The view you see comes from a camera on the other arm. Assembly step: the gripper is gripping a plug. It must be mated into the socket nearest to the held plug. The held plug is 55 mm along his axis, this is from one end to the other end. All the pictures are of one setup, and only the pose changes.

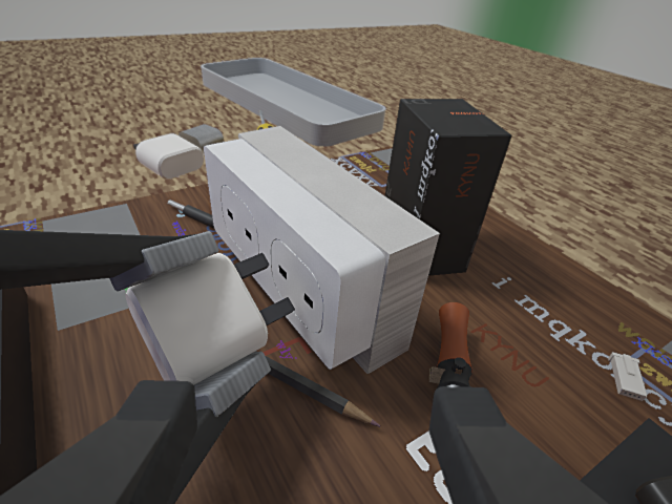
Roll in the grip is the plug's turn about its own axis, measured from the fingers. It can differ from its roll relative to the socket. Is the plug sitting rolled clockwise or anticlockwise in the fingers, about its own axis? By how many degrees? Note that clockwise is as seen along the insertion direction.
Anticlockwise, 16 degrees
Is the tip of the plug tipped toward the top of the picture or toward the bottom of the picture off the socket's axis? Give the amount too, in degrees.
Up, 3 degrees
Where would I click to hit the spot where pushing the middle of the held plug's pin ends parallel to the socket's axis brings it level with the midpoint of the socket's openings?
[295, 275]
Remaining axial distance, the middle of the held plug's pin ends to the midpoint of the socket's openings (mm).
8.7 mm

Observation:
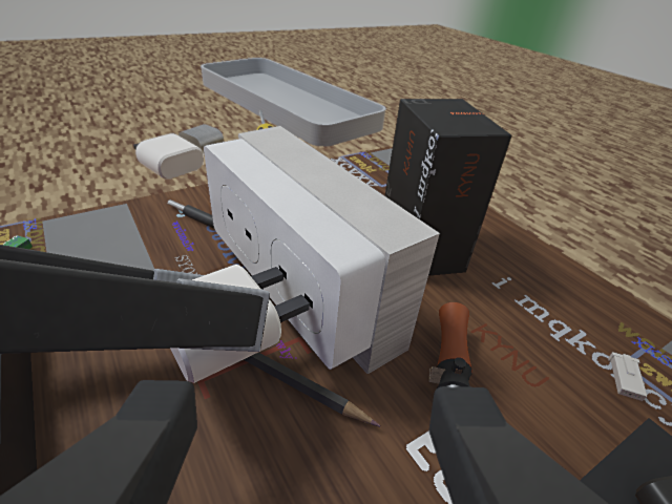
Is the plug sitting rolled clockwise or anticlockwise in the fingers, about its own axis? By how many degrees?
Clockwise, 31 degrees
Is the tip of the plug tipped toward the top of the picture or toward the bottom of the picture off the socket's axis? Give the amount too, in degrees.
0 degrees
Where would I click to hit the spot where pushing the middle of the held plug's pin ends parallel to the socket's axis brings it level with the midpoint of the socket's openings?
[295, 286]
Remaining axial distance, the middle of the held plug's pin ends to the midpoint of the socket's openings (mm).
1.1 mm

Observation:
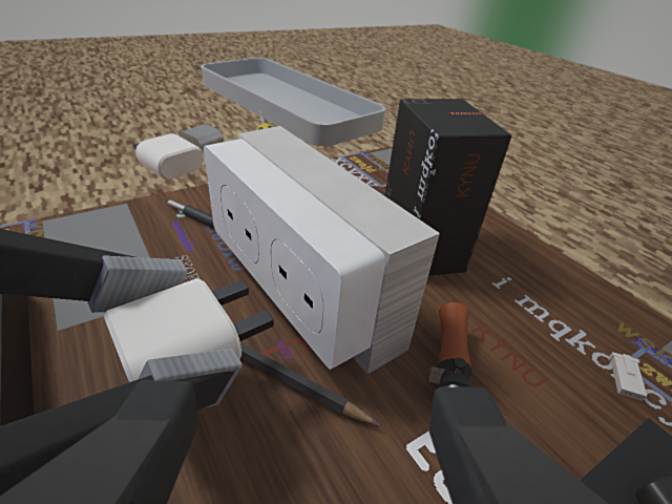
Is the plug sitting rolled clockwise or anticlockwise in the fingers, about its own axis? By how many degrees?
Anticlockwise, 7 degrees
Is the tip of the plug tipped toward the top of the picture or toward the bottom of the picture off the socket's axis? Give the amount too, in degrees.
0 degrees
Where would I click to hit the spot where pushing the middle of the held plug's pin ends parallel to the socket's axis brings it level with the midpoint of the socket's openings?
[295, 286]
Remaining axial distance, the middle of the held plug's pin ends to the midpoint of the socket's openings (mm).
18.5 mm

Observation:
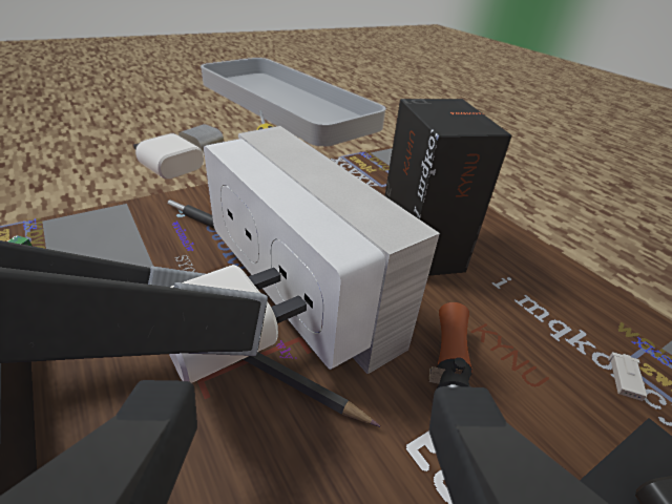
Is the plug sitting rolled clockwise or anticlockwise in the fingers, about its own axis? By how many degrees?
Clockwise, 29 degrees
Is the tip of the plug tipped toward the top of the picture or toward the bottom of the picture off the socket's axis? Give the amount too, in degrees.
0 degrees
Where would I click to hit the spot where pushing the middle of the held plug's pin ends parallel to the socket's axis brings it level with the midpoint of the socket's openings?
[295, 285]
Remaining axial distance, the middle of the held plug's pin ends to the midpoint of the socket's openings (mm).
2.5 mm

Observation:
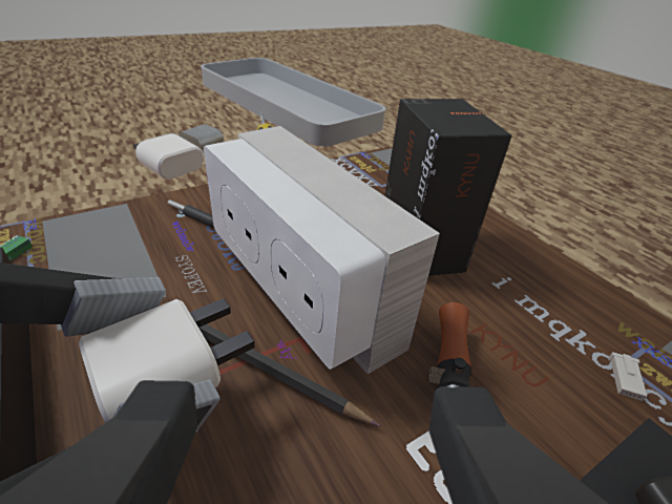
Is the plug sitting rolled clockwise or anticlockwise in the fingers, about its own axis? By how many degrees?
Anticlockwise, 13 degrees
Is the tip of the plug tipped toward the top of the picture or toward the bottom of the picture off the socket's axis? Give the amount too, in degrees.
Up, 1 degree
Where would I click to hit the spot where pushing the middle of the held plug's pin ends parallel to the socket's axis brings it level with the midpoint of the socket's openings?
[298, 296]
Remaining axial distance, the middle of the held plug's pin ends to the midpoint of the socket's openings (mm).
28.7 mm

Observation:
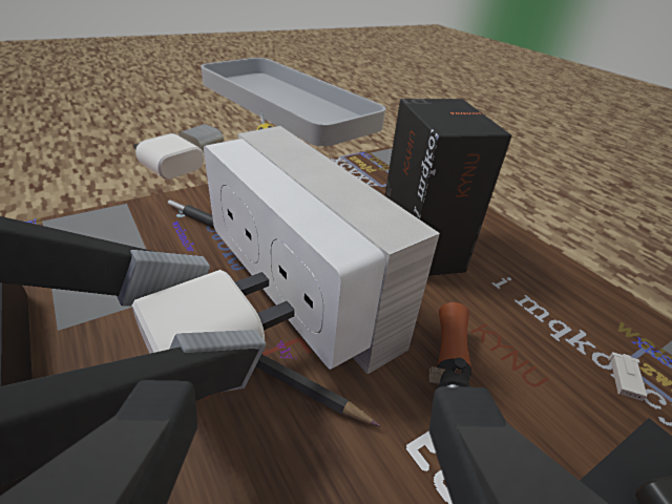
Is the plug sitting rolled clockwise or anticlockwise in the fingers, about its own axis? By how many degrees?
0 degrees
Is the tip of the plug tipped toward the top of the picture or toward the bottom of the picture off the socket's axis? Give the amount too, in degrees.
0 degrees
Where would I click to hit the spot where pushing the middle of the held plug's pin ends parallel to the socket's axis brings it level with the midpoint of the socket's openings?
[295, 286]
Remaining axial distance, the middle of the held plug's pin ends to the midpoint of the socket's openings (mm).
8.5 mm

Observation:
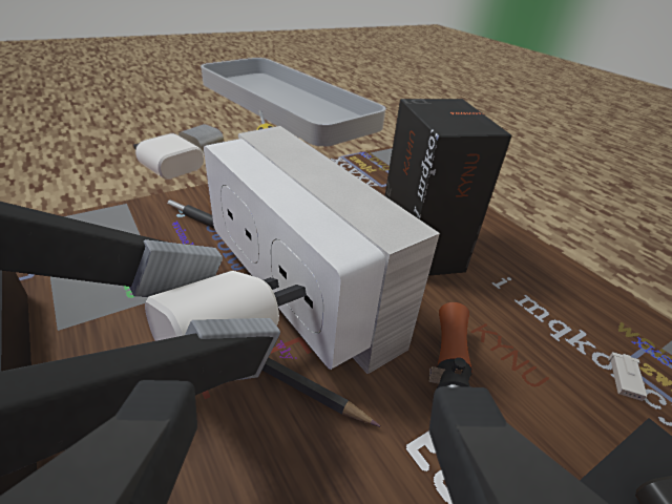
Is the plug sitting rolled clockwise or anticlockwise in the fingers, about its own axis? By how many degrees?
Anticlockwise, 27 degrees
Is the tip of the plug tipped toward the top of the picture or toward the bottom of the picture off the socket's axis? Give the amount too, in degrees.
Down, 2 degrees
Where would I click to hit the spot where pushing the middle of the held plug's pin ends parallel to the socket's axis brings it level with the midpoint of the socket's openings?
[295, 282]
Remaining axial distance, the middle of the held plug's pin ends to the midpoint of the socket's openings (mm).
3.5 mm
